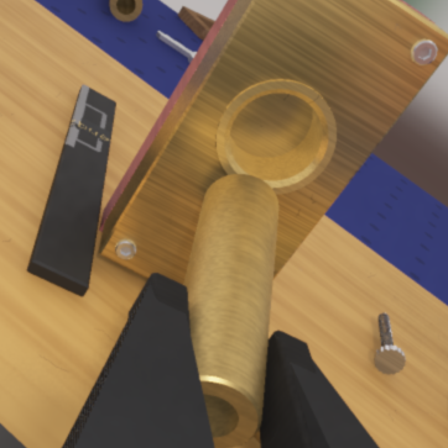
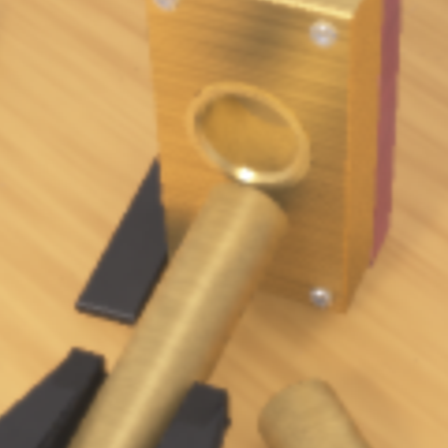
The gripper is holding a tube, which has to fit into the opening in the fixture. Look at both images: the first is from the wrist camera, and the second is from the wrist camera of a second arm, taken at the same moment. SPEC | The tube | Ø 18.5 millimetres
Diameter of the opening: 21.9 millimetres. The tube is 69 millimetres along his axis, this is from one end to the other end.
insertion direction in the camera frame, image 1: [0.04, -0.52, 0.85]
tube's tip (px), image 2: [249, 210]
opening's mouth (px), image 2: [247, 139]
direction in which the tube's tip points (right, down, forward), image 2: [0.44, -0.80, 0.42]
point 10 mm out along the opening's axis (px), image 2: [229, 171]
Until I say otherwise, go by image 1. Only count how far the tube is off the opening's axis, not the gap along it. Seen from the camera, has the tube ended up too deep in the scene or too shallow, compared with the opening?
Too deep
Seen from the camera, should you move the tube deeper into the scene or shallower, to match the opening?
Shallower
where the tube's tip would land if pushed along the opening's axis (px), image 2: [255, 199]
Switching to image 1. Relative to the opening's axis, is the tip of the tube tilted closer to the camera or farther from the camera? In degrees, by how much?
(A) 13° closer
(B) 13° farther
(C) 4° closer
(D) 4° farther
C
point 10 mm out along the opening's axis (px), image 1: [280, 155]
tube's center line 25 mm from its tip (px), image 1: [231, 267]
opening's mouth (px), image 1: [276, 140]
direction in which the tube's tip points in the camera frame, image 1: [0.17, -0.61, 0.77]
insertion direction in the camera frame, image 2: [0.40, -0.72, 0.57]
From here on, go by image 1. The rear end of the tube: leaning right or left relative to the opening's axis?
left
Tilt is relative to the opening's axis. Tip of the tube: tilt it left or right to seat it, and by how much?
Left by 9°
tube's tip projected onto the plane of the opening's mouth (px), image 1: [239, 201]
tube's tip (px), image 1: [240, 207]
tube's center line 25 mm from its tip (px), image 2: [199, 302]
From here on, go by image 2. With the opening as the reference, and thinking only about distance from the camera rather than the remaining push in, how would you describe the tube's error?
Further from the camera than the target
